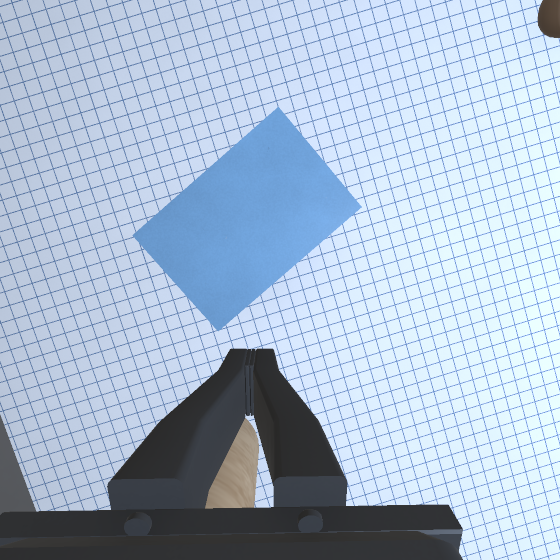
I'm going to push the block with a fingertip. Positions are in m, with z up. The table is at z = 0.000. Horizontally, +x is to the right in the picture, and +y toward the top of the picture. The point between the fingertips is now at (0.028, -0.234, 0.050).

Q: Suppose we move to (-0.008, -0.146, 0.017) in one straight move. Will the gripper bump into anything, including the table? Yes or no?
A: Yes

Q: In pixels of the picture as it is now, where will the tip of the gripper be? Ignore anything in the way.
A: (189, 190)

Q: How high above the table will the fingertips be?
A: 0.017 m

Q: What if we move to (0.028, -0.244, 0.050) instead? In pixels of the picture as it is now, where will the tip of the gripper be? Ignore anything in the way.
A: (251, 394)
